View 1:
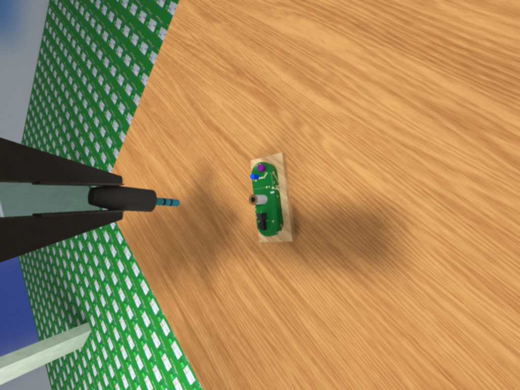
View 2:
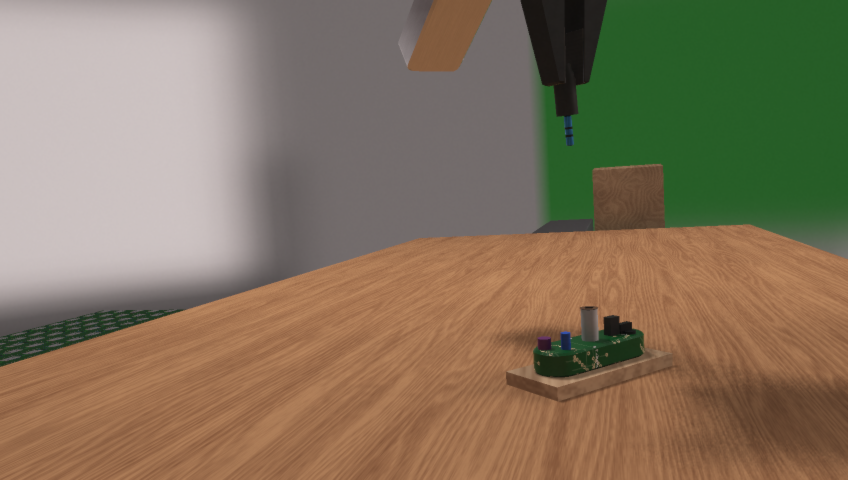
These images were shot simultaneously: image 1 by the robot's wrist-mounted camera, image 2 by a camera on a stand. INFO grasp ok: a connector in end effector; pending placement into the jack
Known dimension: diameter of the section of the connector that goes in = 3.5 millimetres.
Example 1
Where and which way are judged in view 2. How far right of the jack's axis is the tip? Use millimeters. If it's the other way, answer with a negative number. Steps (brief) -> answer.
Tip at (570, 145), jack at (588, 307)
Gap along the axis ≈ 75.1 mm
Pushed straight in, it lands at (577, 305)
Its miss has a component of 11.6 px left
Scale that way ≈ 2.19 px/mm
Offset = 11.6 / 2.19 = 5.3 mm
=> -5.3
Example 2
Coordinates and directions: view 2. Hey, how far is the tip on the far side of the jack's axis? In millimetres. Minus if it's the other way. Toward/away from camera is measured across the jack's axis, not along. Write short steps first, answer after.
View 2: tip at (570, 145), jack at (588, 307)
View 1: tip at (178, 203), jack at (253, 199)
Let g be the gap along the axis, d the offset away from view 2's camera, and s the offset to the right in view 2
s ≈ -5.3 mm
In view 2 it looks 74.9 mm out along the axis: 0.98 g + 0.19 d = 74.9
In view 1 it looks 37.2 mm out along the axis: 0.58 g - 0.61 d + 0.53 s = 37.2
Solving: g = 75.3 mm, d = 6.0 mm
=> 6.0
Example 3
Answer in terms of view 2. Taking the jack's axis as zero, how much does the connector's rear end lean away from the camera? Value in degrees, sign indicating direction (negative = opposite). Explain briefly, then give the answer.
If it were straight, the connector would be seen about 93° from end-on
It's seen about 86° from end-on
Its rear end leans 93 - 86 = 7° closer to the camera, so its tip points farther from the camera
=> -7
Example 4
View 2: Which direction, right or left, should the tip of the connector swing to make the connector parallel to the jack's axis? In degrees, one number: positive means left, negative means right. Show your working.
Tip at (570, 145)
20 mm back along its center line: (566, 102)
If it were straight, that would be at (568, 102)
The difference has a component of 2.1 px left
At about 2.23 px/mm, that's 2.1 / 2.23 = 0.9 mm
Its rear end leans asin(0.9 / 20) = 3° that way, so its tip points right
=> 3
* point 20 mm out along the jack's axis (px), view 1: (236, 200)
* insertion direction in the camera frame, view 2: [0.06, 0.99, 0.09]
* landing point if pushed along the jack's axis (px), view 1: (261, 199)
